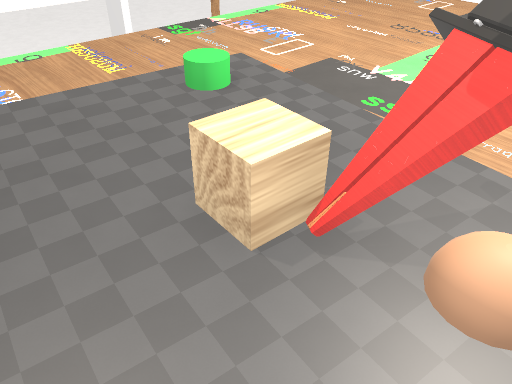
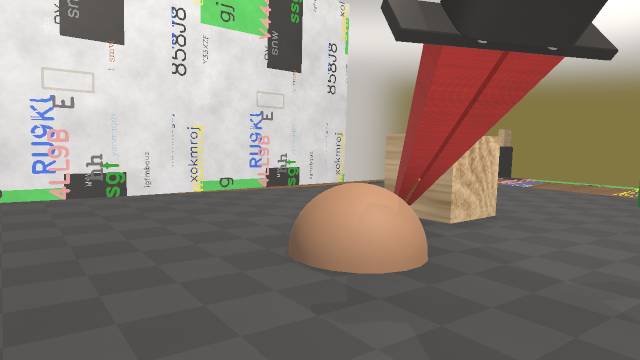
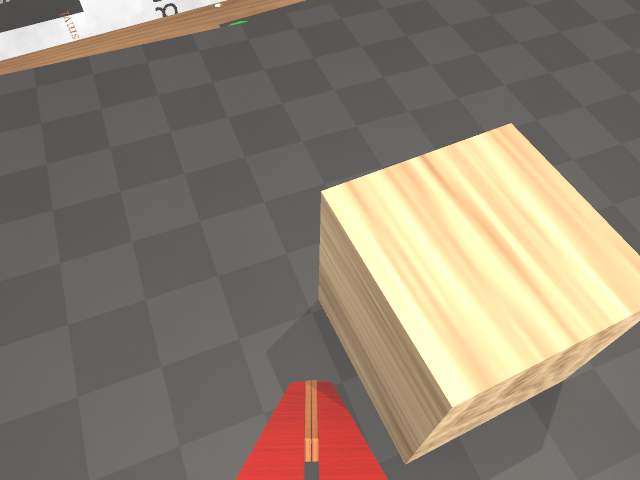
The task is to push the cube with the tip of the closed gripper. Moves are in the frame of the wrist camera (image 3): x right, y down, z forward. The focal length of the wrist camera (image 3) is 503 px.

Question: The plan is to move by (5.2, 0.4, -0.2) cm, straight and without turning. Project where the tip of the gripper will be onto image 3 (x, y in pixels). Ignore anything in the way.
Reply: (501, 407)

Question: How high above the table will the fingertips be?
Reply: 1.1 cm

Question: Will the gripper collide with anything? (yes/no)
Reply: yes
